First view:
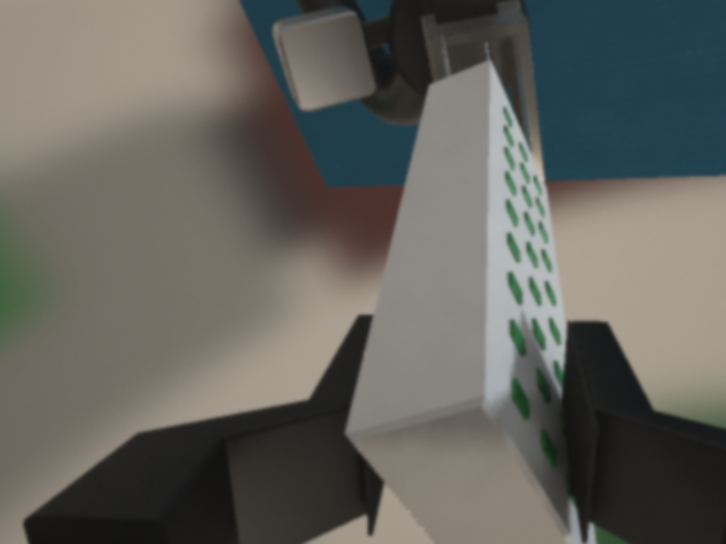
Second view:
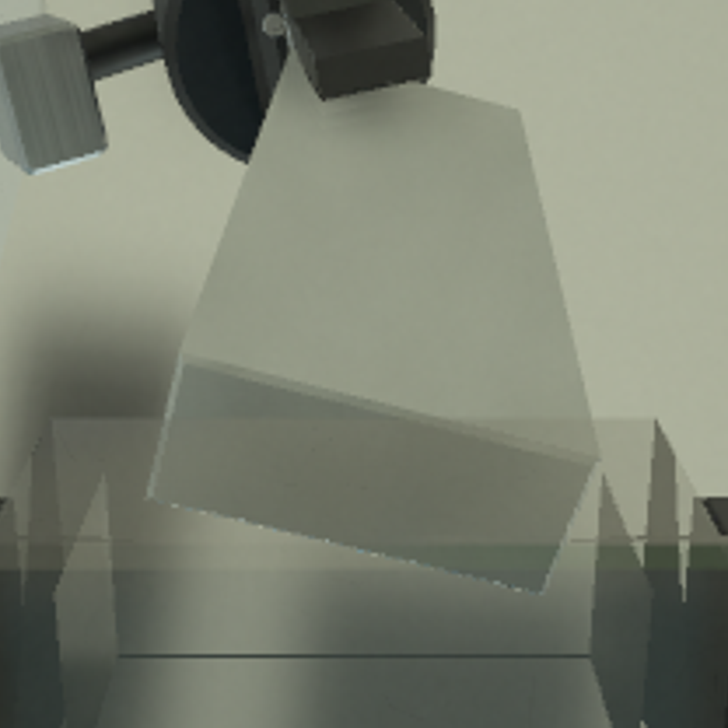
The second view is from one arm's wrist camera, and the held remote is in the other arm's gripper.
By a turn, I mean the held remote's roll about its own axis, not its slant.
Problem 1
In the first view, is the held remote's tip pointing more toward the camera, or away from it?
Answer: Away

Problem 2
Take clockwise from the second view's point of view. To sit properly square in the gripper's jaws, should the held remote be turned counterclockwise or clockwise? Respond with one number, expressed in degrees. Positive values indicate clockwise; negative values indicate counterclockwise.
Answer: -24

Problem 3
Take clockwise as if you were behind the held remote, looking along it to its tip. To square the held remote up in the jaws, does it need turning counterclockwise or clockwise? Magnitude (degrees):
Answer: 24° clockwise
